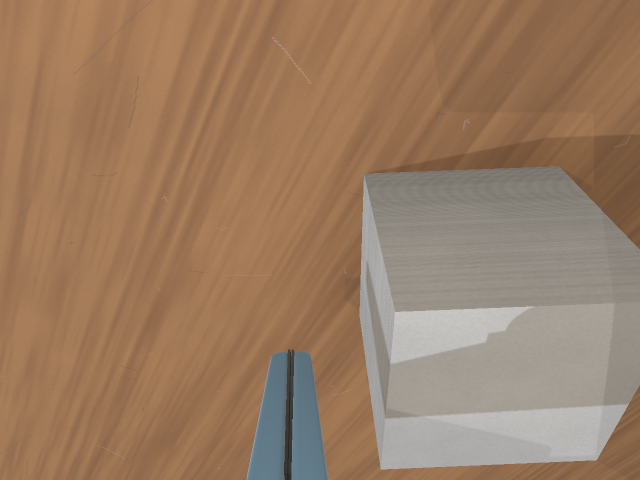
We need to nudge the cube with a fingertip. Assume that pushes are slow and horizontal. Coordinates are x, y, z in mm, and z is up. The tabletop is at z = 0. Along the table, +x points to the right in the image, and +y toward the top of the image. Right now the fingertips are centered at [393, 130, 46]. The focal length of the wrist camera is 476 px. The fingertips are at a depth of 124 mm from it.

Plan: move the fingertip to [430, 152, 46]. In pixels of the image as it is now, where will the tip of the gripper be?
[447, 297]

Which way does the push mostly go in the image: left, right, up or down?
right

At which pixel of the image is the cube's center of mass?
[474, 310]

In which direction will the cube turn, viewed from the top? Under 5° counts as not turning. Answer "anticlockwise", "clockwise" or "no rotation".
clockwise
